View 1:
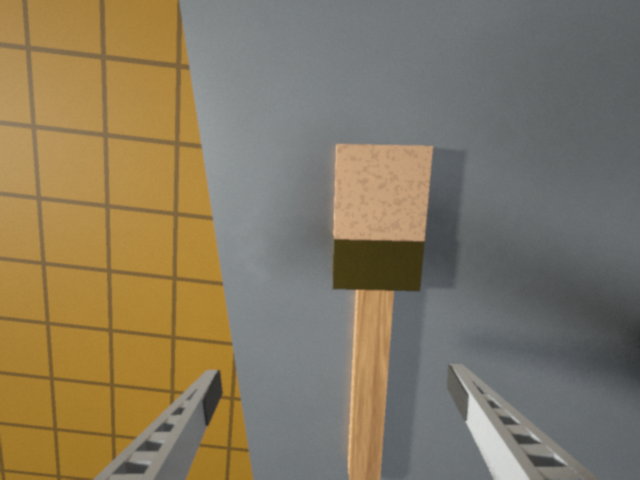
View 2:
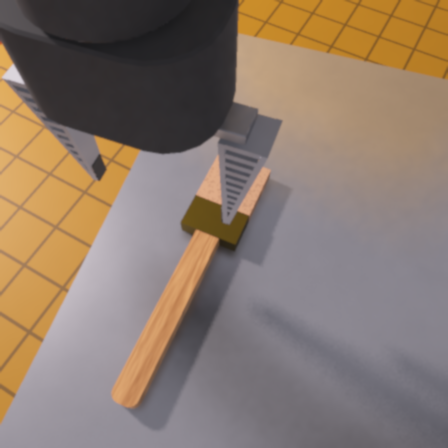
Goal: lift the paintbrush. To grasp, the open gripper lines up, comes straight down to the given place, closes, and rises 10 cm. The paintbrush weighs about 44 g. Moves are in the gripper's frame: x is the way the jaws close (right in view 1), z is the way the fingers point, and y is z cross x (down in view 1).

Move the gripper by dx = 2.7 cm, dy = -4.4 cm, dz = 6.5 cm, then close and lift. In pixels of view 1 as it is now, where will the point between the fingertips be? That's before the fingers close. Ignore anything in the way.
[380, 221]

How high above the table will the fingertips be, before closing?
0.5 cm

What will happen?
It's held firmly, and lifts cleanly.

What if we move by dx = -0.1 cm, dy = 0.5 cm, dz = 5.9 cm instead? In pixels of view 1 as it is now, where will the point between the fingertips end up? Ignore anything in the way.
[330, 318]

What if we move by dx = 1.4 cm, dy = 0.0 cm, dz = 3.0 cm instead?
[364, 335]

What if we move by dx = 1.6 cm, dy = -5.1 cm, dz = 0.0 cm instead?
[379, 236]

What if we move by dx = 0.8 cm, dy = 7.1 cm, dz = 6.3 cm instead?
[349, 419]

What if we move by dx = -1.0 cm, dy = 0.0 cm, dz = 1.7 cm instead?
[306, 353]

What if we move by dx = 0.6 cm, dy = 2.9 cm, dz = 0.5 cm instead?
[349, 437]
